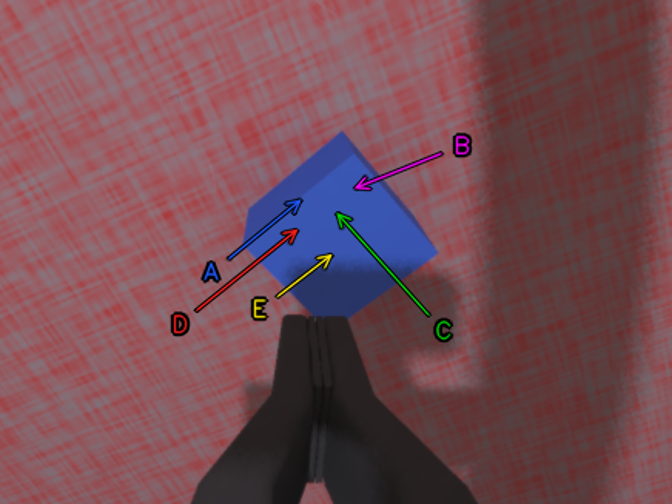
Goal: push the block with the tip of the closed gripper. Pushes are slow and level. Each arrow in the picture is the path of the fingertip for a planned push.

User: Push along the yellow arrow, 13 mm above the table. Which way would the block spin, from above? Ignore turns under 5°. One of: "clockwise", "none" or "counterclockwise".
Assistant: counterclockwise
